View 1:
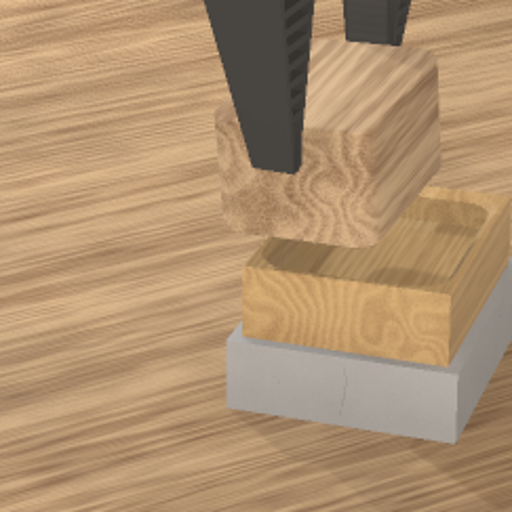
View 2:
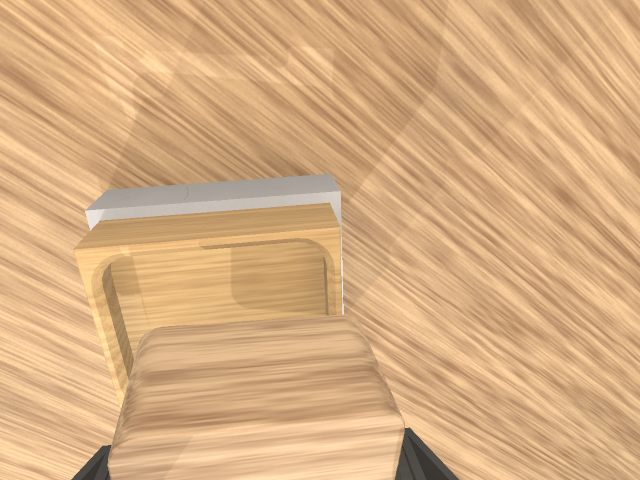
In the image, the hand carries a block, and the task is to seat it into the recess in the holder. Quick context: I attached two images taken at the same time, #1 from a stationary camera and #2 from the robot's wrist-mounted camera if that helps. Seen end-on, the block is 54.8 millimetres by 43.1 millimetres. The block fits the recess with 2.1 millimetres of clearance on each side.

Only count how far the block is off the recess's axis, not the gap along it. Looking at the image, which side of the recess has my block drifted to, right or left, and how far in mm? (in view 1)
Left, 12.4 mm

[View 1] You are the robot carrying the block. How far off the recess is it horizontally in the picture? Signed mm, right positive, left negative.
-12.4 mm

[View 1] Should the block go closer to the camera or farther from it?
Farther

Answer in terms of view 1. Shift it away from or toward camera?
Away

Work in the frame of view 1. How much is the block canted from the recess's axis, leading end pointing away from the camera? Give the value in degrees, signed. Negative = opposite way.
3.1

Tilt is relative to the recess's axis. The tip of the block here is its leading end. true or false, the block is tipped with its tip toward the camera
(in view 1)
false

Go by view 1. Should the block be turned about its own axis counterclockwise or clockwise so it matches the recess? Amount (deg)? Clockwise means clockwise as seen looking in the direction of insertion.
Counterclockwise, 5.3°

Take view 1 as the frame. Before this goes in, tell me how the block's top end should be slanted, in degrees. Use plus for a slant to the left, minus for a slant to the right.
-3.8°

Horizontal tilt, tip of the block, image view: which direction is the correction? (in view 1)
Left
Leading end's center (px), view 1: (334, 194)
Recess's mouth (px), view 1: (381, 229)
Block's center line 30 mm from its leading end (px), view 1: (327, 89)
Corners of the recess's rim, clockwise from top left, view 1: (328, 178), (494, 199), (439, 287), (261, 262)
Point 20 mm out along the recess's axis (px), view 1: (382, 160)
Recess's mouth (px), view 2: (224, 329)
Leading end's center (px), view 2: (256, 386)
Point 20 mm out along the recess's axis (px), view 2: (217, 378)
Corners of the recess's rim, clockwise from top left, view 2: (92, 262), (326, 242), (332, 383), (132, 406)
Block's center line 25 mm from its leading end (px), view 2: (263, 471)
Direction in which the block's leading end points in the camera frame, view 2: [-0.19, -0.44, 0.88]
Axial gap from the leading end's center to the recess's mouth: 12.1 mm
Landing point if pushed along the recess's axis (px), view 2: (256, 357)
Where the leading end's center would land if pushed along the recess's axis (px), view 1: (334, 236)

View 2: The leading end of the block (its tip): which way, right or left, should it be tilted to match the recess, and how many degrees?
Right, 4.5°

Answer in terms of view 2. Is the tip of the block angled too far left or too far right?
Too far left
